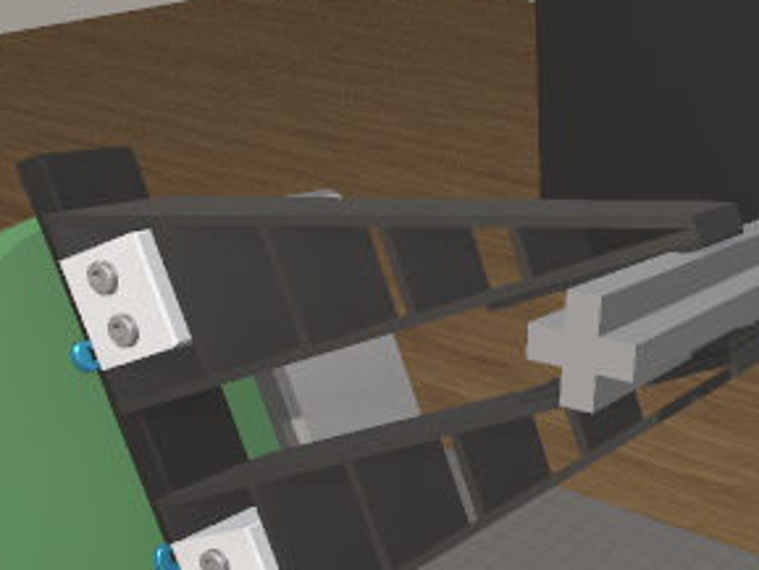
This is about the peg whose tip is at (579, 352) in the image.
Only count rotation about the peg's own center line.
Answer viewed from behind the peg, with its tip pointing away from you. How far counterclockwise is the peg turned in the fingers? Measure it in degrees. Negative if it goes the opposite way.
24
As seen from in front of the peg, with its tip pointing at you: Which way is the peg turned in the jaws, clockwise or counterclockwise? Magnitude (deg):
Clockwise, 24 deg
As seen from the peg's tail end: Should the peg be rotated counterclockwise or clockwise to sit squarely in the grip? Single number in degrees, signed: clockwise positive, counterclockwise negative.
24
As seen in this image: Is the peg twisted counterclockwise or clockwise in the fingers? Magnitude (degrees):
Clockwise, 24 deg
